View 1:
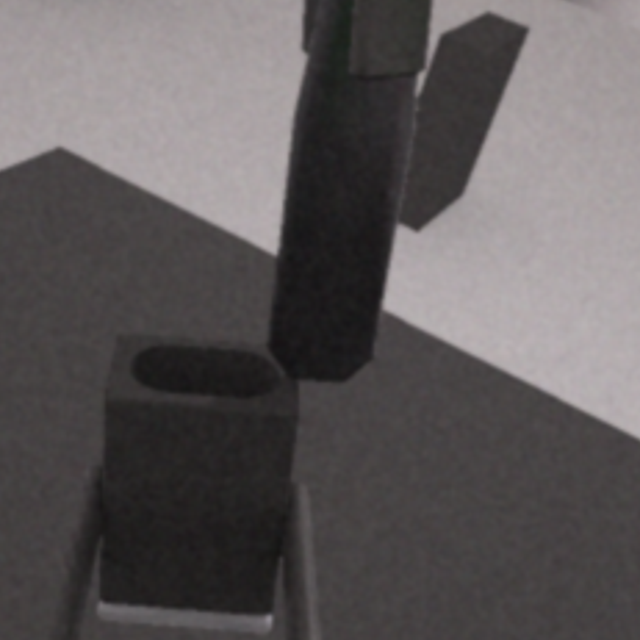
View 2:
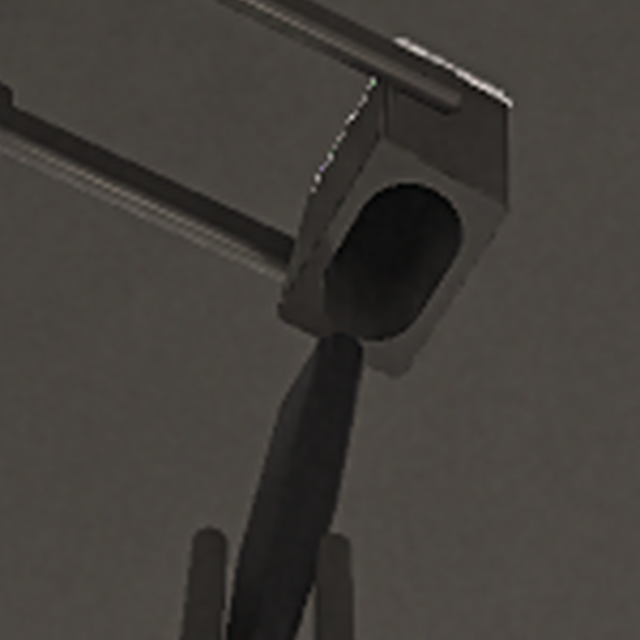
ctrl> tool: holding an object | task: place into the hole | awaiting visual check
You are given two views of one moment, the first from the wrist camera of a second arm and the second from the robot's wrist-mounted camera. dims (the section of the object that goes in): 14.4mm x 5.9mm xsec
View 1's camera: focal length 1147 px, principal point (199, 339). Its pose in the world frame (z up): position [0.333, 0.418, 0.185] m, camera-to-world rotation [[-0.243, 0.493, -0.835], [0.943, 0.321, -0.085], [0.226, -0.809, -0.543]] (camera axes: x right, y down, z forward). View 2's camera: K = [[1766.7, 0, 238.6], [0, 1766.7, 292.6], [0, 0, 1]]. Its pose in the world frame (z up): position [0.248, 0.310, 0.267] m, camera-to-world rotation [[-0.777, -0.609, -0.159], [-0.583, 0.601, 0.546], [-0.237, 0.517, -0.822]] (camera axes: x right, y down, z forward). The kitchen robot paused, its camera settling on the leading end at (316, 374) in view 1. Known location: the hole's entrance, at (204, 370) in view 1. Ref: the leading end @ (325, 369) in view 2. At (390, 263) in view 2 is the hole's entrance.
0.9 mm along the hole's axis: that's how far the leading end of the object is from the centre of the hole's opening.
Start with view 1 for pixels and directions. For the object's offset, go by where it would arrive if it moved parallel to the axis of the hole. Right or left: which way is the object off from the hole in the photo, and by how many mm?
Right, 15.0 mm
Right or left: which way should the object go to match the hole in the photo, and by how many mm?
Left, 15.0 mm
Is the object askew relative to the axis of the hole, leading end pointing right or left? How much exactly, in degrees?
0°
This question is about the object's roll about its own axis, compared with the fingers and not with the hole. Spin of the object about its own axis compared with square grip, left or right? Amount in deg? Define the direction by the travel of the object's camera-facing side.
Left, 25°
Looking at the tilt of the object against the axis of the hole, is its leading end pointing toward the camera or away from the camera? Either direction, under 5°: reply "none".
none
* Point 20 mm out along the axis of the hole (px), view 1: (215, 237)
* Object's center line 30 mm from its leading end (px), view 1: (347, 167)
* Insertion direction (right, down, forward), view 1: [-0.06, 0.85, 0.52]
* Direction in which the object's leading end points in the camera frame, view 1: [-0.07, 0.84, 0.53]
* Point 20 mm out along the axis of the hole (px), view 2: (378, 341)
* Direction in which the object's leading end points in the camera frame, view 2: [0.15, -0.41, 0.90]
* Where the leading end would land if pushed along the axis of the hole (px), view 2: (326, 366)
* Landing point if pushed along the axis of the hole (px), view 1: (315, 380)
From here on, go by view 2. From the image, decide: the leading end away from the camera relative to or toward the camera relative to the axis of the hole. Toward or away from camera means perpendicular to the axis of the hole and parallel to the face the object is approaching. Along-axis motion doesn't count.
Away
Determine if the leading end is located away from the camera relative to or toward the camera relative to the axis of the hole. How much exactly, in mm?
Away, 14.1 mm
